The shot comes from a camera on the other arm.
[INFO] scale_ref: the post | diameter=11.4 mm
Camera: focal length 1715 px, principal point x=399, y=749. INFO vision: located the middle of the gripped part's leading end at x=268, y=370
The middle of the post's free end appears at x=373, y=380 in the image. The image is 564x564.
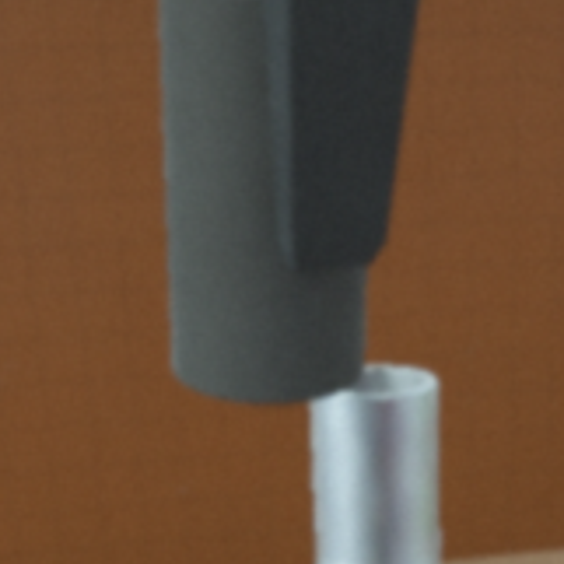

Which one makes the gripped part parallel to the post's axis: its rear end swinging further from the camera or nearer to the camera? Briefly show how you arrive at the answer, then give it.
If it were straight, the gripped part would be seen about 77° from end-on
It's seen about 70° from end-on
Its rear end leans 77 - 70 = 7° nearer to the camera, so its leading end points further from the camera
Final answer: further

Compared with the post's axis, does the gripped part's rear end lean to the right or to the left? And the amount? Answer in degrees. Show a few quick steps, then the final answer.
Leading end at x=268, y=370
20 mm back along its center line: x=267, y=109
If it were straight, that would be at x=254, y=103
The difference has a component of 13.5 px to the right
At about 13.51 px/mm, that's 13.5 / 13.51 = 1.0 mm
Its rear end leans asin(1.0 / 20) = 3° that way, so its leading end points to the left
Final answer: right, 3 degrees

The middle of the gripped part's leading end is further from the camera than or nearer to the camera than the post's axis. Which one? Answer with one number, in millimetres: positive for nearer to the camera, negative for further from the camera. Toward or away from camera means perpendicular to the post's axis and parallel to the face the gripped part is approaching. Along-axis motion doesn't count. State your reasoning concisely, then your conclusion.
Leading end at x=268, y=370, post at x=373, y=380
Gap along the axis ≈ 4.9 mm
Pushed straight on, it lands at x=272, y=430
Its miss has a component of 46.2 px nearer to the camera
Scale that way ≈ 2.94 px/mm
Offset = 46.2 / 2.94 = 15.7 mm
Final answer: 15.7

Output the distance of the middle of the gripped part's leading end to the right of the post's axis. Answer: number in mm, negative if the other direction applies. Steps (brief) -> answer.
Leading end at x=268, y=370, post at x=373, y=380
Gap along the axis ≈ 4.9 mm
Pushed straight on, it lands at x=272, y=430
Its miss has a component of 103.0 px to the left
Scale that way ≈ 11.73 px/mm
Offset = 103.0 / 11.73 = 8.8 mm
Final answer: -8.8

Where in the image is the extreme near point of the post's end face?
x=375, y=396

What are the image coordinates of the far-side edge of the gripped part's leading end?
x=270, y=337
